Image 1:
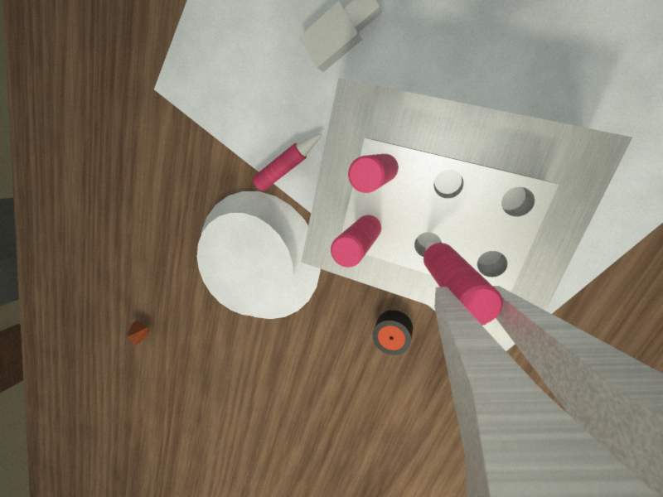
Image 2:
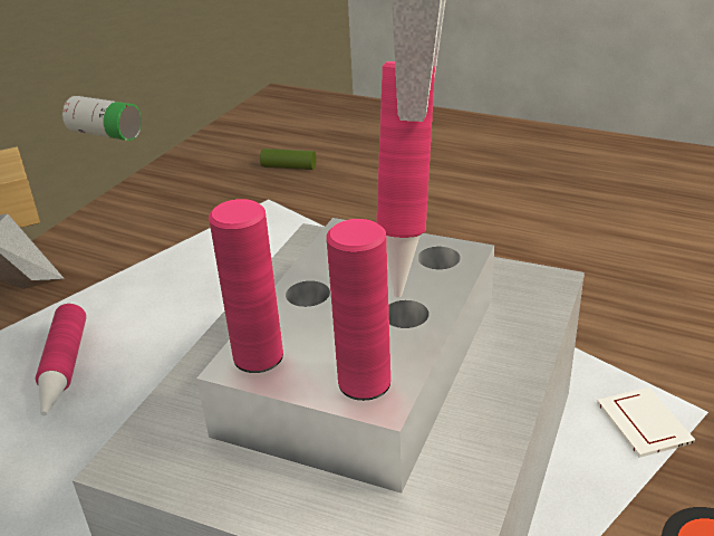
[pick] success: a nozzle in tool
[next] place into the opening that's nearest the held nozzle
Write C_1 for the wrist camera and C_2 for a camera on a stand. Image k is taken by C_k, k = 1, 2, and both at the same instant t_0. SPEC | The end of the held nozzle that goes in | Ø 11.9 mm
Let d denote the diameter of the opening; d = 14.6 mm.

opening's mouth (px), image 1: x=428, y=245
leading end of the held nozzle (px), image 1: x=427, y=244
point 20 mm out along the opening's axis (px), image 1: x=426, y=255
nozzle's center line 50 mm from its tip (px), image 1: x=460, y=283
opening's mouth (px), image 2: x=405, y=313
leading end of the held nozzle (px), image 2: x=397, y=296
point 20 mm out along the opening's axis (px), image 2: x=404, y=260
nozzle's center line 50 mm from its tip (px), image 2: x=405, y=132
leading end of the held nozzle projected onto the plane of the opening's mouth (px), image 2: x=398, y=313
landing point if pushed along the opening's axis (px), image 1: x=428, y=241
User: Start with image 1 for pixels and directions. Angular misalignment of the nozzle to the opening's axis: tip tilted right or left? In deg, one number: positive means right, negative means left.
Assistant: -17
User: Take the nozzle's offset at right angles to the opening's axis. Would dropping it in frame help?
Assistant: Yes
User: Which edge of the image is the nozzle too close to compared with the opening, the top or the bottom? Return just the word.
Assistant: top
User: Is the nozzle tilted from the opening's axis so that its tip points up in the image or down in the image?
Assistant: up
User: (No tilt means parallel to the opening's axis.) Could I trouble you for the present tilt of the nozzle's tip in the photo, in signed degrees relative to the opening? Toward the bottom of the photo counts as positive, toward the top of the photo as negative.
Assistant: -2°
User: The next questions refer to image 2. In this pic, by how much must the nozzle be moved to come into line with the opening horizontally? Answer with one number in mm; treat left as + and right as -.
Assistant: -2.3 mm
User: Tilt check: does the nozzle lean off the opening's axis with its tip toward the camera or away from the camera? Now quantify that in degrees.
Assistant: toward, 16°
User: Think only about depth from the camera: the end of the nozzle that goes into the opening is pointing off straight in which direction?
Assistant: Toward the camera
